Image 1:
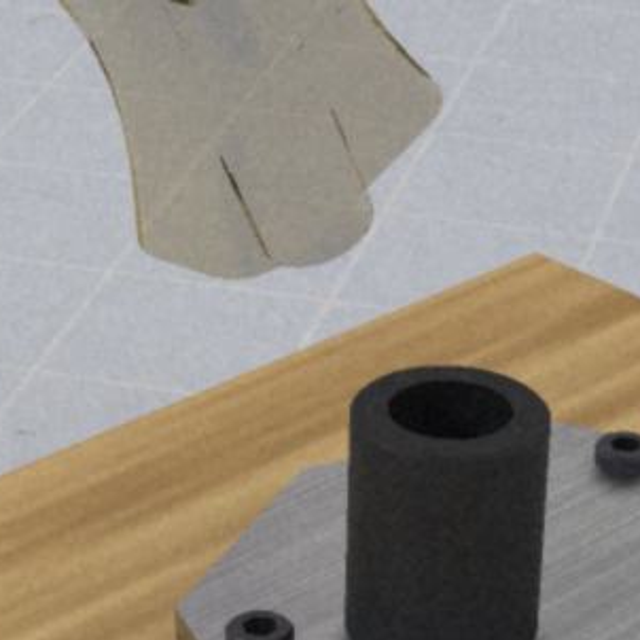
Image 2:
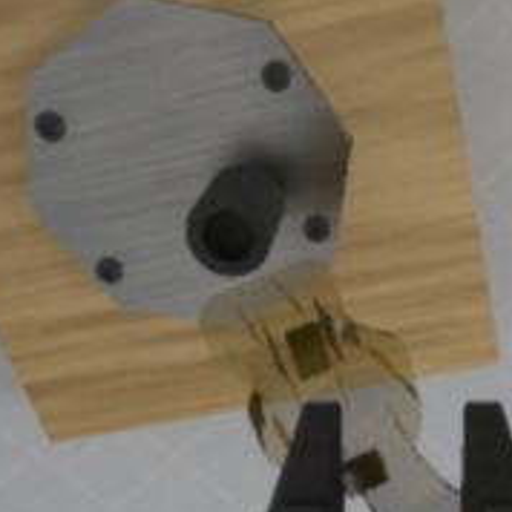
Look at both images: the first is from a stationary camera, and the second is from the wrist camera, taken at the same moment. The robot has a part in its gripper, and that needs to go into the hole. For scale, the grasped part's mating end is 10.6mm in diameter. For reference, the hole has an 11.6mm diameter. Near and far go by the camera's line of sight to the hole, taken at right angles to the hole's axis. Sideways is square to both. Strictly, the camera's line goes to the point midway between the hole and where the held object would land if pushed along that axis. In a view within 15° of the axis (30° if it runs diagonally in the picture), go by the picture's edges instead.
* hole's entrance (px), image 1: (450,409)
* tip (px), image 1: (318,229)
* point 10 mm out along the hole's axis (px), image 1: (454,310)
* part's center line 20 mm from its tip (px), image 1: (238,49)
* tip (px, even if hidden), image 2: (264,304)
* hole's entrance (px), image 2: (228,236)
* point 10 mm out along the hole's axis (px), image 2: (219,253)
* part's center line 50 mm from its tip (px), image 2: (354,426)
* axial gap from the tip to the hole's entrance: 17 mm
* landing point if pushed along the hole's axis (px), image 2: (275,273)
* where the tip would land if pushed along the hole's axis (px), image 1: (315,397)
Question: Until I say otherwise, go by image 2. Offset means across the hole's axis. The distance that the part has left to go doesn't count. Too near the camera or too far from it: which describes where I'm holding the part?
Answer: Too far from it.
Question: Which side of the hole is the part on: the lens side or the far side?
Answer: the far side
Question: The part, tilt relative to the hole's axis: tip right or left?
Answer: left
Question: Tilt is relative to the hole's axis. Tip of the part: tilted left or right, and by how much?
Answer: Left by 22°
